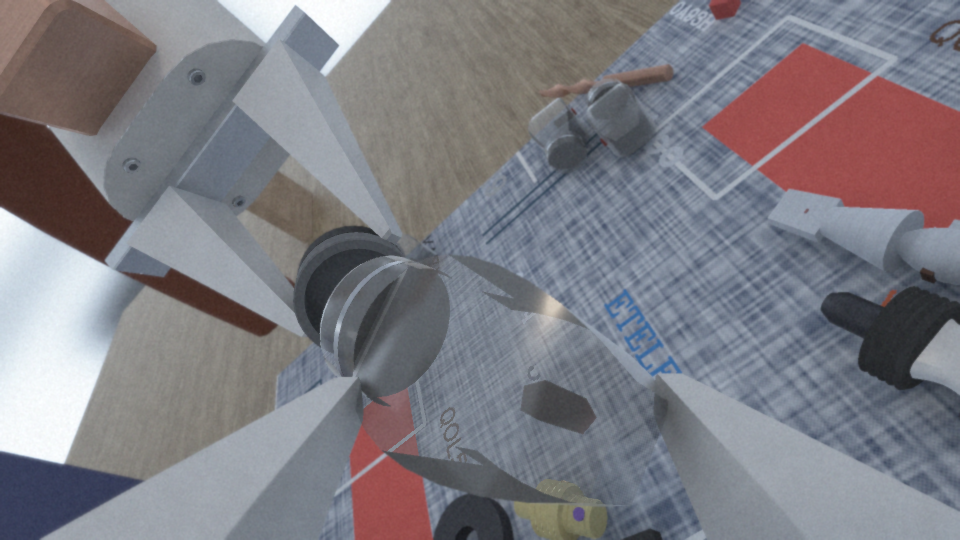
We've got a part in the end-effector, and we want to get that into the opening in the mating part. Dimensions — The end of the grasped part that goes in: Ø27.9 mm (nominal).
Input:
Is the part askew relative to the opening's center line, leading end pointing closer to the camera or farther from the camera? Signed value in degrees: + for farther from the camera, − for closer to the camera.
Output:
-12

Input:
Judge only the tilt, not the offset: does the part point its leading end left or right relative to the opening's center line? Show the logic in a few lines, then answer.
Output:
Leading end at (377, 319)
50 mm back along its center line: (582, 422)
If it were straight, that would be at (417, 453)
The difference has a component of 180.0 px right
At about 7.41 px/mm, that's 180.0 / 7.41 = 24.3 mm
Its back end leans asin(24.3 / 50) = 29° that way, so its leading end points left
So: Left

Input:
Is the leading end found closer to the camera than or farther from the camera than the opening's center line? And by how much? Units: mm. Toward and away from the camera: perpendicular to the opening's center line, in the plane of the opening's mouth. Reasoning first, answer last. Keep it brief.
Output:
Leading end at (377, 319), opening at (359, 299)
Gap along the axis ≈ 35.7 mm
Pushed straight in, it lands at (364, 277)
Its miss has a component of 20.1 px closer to the camera
Scale that way ≈ 3.52 px/mm
Offset = 20.1 / 3.52 = 5.7 mm
So: 5.7 mm closer

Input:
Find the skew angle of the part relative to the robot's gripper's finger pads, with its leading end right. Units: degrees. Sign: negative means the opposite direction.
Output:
-49
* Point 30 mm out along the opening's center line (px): (367, 338)
